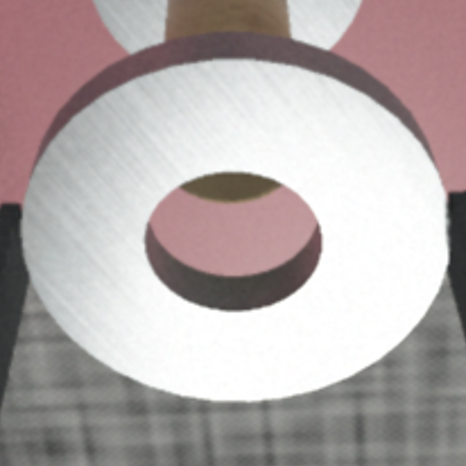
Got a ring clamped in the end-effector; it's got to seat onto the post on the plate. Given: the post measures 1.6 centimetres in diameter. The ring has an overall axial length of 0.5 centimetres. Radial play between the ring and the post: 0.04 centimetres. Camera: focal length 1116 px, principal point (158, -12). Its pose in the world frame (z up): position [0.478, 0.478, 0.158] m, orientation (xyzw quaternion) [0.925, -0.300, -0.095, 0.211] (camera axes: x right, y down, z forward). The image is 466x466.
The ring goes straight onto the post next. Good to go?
Yes. It's lined up and straight, so slide it straight on.
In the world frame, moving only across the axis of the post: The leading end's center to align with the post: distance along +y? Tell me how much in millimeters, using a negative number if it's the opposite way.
0
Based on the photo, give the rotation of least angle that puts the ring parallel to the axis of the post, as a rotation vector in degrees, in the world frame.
[0, 0, 0]
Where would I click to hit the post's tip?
(229, 153)
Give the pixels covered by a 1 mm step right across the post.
9.5
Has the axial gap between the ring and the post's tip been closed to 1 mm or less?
no
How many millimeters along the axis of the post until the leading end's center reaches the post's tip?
10 mm
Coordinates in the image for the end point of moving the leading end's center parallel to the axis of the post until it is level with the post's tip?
(231, 151)
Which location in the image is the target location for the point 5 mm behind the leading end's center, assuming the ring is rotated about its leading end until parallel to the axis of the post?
(233, 242)
